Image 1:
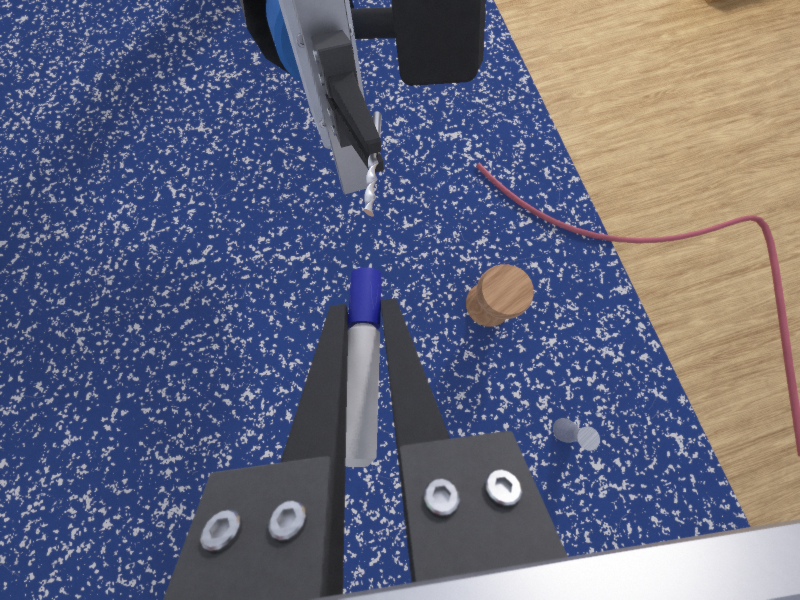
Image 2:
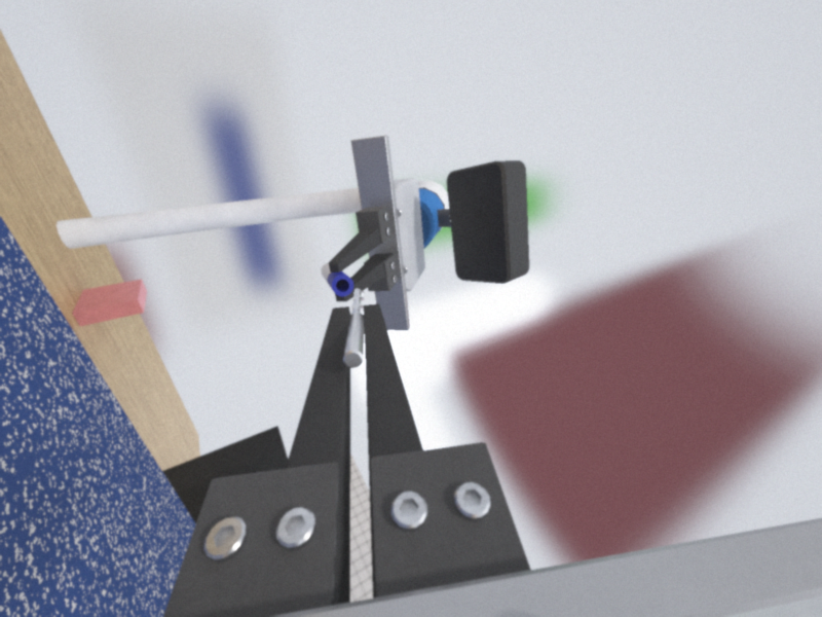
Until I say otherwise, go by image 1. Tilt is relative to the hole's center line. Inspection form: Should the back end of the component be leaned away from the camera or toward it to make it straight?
The back end should be leaned 12° toward the camera.
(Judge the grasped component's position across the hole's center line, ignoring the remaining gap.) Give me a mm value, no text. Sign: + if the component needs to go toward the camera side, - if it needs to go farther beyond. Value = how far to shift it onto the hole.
-3.1
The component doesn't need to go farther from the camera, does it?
Yes, it does.
